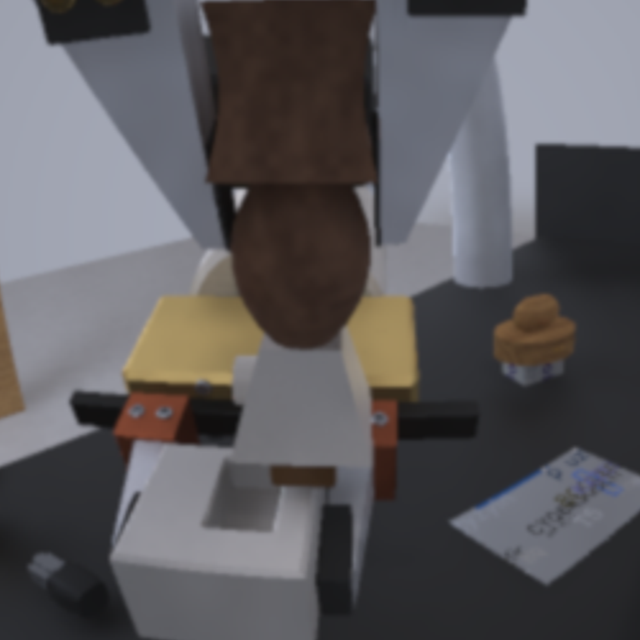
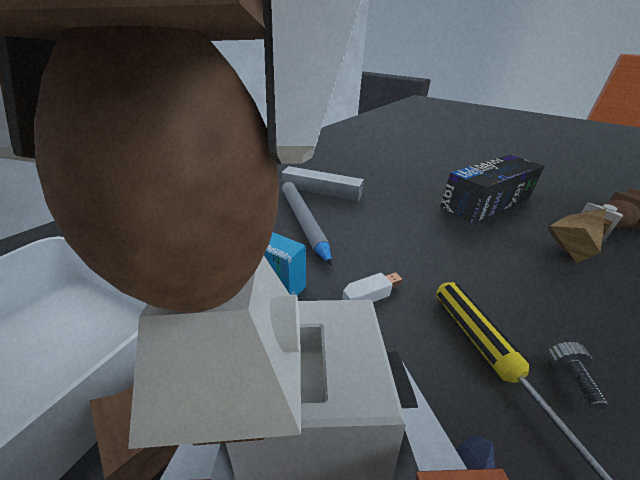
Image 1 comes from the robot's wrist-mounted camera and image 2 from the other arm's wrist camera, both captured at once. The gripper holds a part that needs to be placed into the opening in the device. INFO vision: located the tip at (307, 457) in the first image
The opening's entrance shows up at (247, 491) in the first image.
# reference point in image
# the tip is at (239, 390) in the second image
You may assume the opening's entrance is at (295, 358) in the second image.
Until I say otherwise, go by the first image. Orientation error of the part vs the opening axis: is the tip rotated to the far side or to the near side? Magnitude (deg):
near side, 1°

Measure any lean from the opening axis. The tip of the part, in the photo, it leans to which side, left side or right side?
left

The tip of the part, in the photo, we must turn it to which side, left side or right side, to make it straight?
right

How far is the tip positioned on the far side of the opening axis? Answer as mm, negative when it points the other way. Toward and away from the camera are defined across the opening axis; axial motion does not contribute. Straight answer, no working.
7.3

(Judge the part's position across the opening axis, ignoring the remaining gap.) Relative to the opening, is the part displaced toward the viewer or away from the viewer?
Away from the viewer

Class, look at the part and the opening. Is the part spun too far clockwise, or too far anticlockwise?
anticlockwise

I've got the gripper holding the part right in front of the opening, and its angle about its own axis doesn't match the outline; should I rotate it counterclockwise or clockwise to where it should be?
Rotate it 2° clockwise.
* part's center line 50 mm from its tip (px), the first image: (301, 242)
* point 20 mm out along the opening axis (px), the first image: (237, 416)
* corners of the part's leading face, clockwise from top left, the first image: (283, 429), (337, 431), (334, 487), (273, 485)
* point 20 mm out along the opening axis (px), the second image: (291, 297)
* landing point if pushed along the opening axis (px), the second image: (240, 397)
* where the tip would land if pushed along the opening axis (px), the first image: (307, 465)

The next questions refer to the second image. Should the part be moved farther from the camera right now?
Yes

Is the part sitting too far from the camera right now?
No
